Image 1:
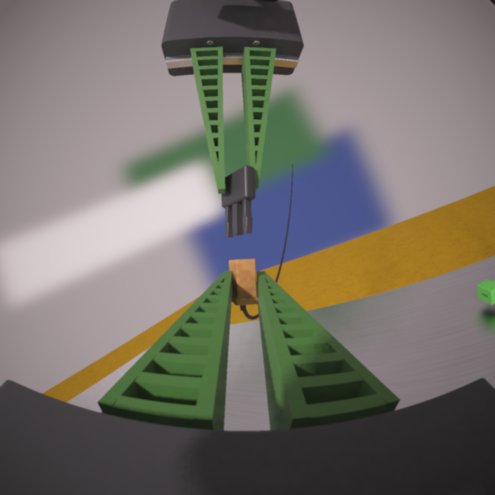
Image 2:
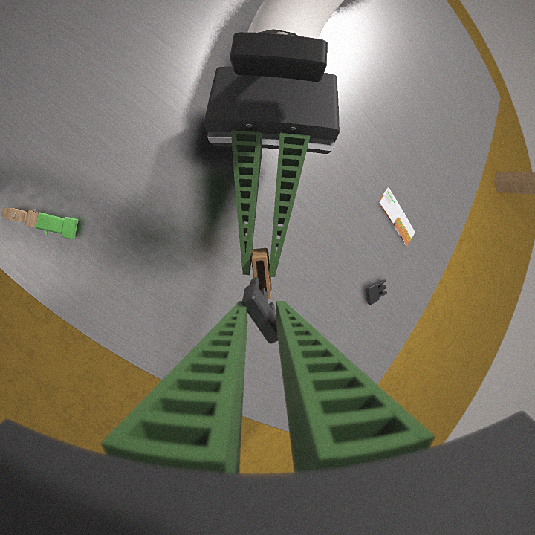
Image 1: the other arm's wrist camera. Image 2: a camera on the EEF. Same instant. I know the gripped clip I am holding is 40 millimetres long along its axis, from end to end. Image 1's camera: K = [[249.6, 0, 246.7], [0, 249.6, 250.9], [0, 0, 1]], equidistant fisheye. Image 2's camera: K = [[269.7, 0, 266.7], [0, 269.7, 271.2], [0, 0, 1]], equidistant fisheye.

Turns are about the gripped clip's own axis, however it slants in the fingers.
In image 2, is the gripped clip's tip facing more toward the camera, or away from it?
away

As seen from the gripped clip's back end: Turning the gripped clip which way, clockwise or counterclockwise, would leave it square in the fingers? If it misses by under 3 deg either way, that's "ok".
clockwise
